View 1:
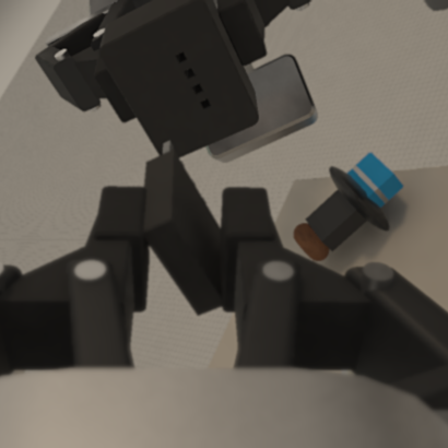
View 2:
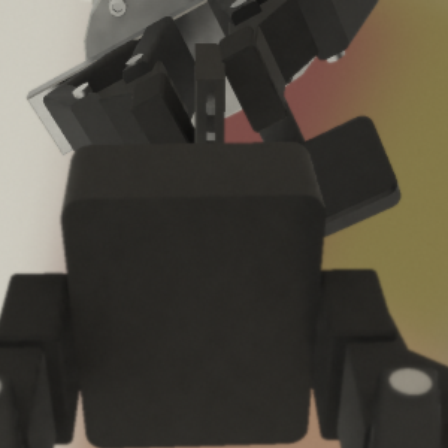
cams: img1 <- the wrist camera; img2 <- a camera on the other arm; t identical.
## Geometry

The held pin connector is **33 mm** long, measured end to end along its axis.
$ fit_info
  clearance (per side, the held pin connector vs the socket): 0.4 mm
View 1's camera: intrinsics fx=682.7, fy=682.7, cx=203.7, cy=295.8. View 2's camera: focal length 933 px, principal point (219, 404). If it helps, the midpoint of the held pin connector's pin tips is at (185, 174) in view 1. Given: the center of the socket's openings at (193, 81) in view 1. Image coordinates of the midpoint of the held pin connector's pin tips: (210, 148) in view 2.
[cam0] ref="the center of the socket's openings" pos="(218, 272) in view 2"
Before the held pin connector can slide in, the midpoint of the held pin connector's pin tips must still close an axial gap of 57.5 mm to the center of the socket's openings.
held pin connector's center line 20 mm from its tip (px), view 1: (185, 227)
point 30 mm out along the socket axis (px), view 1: (193, 135)
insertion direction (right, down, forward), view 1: [-0.01, -0.67, 0.74]
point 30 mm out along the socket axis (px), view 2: (210, 181)
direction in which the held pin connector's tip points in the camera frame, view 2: [0.02, 0.61, -0.79]
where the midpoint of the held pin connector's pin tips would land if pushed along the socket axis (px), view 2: (226, 307)
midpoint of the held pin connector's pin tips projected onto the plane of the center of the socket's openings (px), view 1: (187, 60)
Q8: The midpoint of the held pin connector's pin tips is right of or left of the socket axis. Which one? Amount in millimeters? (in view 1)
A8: 1.8 mm left
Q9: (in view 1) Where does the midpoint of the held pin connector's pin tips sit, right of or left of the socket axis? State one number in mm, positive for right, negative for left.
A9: -1.8
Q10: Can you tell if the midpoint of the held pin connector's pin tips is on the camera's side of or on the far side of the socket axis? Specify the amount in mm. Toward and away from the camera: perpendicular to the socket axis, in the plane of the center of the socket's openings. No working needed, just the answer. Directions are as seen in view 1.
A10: 6.0 mm to the camera's side
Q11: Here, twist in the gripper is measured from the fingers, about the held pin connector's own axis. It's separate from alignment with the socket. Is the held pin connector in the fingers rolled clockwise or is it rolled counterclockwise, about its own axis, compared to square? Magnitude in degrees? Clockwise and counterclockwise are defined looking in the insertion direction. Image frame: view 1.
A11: 28° counterclockwise
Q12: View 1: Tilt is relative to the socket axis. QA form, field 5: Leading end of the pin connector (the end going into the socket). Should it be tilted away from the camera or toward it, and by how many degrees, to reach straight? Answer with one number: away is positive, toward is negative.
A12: -2°
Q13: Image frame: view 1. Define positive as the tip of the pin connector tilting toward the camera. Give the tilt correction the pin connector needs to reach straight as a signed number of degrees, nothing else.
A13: 2
